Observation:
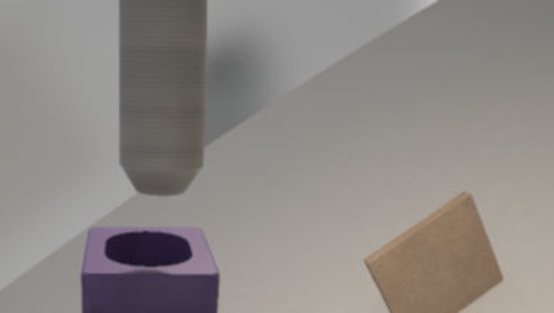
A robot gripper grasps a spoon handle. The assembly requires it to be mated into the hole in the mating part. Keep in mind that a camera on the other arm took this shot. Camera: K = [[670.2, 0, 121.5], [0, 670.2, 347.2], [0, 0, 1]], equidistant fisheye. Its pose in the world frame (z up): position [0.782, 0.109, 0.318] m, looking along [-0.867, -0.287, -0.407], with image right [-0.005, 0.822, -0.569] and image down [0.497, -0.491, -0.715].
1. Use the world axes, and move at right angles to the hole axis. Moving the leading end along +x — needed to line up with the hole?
no
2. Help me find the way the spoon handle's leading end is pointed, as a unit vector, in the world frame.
[0.07, -0.57, -0.82]
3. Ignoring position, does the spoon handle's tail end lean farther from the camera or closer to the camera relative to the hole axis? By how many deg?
0 deg
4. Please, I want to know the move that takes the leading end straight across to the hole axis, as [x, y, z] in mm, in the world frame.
[-4.4, -1.3, 0.6]
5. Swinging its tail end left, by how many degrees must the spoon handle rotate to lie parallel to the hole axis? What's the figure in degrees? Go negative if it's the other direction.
0
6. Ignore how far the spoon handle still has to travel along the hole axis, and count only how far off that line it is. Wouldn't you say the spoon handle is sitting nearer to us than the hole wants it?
Yes
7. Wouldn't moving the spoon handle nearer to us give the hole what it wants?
No
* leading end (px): (160, 188)
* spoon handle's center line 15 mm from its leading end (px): (161, 80)
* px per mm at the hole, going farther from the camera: 2.0
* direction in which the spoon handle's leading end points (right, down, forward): [0.00, 0.90, 0.44]
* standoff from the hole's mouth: 10.1 mm
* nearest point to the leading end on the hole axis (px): (148, 181)
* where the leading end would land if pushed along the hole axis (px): (158, 256)
